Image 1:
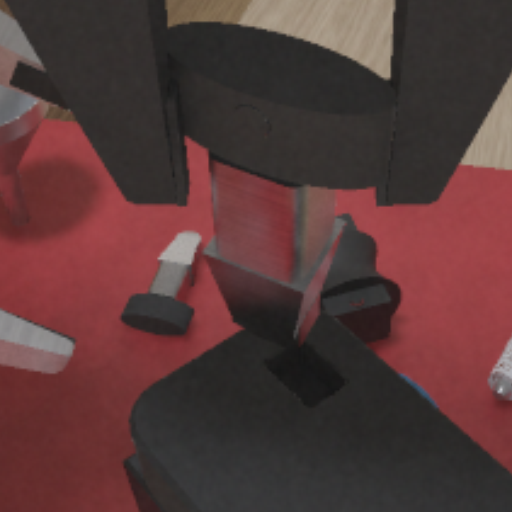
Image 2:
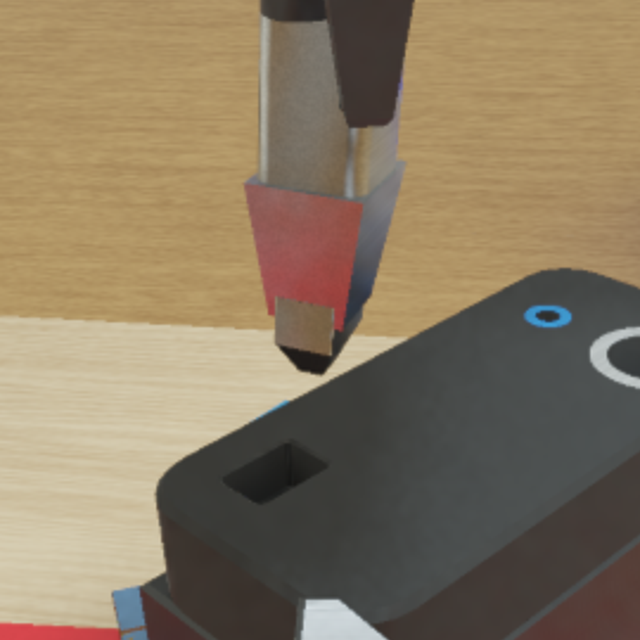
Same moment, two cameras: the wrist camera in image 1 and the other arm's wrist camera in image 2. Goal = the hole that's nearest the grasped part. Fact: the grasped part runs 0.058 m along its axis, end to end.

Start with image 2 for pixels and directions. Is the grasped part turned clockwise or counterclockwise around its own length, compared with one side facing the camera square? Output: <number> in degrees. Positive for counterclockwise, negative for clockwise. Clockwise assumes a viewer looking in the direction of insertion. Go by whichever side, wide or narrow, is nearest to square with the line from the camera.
-20
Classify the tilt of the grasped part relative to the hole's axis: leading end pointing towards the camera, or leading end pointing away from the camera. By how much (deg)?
towards, 2°
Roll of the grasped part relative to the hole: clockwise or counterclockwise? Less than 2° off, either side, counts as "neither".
counterclockwise
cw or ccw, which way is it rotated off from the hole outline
ccw
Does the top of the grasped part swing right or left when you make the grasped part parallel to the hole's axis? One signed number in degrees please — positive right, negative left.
-5
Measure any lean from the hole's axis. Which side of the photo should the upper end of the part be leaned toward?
The left.
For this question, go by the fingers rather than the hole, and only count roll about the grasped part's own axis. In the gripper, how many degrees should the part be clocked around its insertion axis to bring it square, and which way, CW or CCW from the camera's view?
25° CCW
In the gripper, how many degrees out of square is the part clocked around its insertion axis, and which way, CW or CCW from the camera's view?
25° CW
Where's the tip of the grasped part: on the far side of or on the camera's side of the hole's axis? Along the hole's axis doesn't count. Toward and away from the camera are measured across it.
camera's side
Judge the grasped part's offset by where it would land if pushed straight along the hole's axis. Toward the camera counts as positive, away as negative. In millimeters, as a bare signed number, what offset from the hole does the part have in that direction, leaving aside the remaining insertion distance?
4.7
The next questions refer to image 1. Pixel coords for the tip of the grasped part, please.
(275, 334)
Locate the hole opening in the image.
(305, 371)
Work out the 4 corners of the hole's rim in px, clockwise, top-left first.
(263, 362), (302, 337), (348, 381), (310, 408)
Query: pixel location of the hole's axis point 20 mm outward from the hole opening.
(304, 304)
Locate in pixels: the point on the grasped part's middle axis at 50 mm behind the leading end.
(274, 116)
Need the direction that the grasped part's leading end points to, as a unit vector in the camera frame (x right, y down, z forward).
[-0.02, 0.69, 0.72]
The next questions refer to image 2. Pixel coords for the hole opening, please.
(274, 470)
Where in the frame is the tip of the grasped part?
(317, 365)
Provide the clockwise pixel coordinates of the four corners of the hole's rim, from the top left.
(217, 477), (287, 438), (331, 463), (260, 504)
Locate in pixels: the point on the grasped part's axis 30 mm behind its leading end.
(329, 138)
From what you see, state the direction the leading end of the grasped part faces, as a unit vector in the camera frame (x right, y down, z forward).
[-0.03, 0.81, 0.58]
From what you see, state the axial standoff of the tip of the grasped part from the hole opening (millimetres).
19.9 mm
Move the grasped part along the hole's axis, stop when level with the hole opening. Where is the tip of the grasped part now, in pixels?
(322, 486)
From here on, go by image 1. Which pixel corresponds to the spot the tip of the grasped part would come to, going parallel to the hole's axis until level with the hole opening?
(279, 400)
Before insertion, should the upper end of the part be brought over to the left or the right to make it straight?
left
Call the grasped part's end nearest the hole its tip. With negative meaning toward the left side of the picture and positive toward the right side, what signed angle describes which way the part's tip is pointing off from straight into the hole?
-2°
